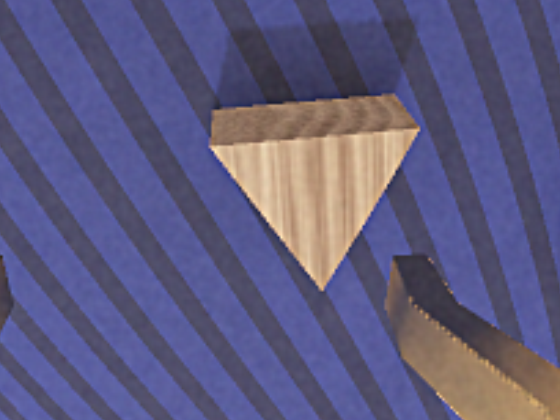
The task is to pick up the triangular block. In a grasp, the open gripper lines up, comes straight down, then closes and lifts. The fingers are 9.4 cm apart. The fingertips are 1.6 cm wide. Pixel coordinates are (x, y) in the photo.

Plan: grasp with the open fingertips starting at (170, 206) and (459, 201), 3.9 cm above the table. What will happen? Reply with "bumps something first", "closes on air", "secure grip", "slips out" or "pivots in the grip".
closes on air
